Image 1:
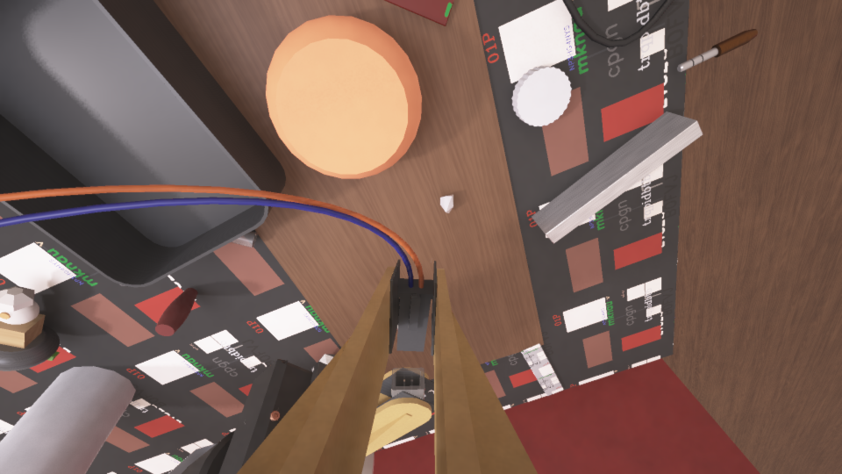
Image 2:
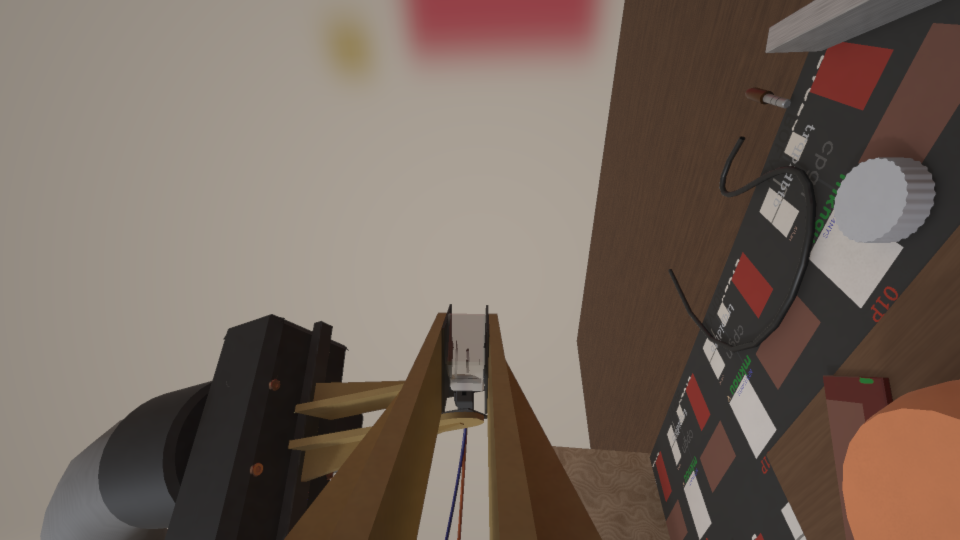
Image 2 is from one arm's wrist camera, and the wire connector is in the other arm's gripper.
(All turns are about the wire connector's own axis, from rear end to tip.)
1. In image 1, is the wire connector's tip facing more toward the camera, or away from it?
away
